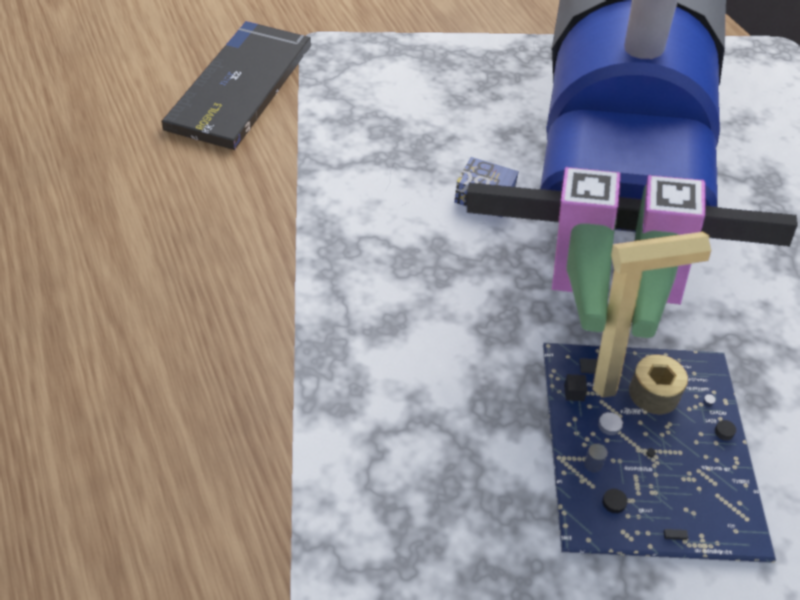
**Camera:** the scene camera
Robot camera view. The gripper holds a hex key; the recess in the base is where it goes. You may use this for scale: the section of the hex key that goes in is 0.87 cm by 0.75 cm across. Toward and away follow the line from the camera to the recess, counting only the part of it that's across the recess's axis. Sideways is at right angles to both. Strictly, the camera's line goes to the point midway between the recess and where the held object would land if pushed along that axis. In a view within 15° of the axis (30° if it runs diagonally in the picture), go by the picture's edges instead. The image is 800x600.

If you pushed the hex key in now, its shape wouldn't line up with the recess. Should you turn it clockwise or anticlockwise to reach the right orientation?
Turn it clockwise.
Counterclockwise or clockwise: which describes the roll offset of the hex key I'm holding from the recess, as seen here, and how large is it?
Counterclockwise, 10°.
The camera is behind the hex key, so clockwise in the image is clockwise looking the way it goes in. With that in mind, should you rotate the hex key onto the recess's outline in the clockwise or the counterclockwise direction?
Rotate it in the clockwise direction.
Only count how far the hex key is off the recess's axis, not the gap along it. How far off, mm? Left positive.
15.8 mm
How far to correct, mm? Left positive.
-15.8 mm
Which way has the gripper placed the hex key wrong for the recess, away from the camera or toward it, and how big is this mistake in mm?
Toward the camera, 25.9 mm.
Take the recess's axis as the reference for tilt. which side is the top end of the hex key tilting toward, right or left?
left
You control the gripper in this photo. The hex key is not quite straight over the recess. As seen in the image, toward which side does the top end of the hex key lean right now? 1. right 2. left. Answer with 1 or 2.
2
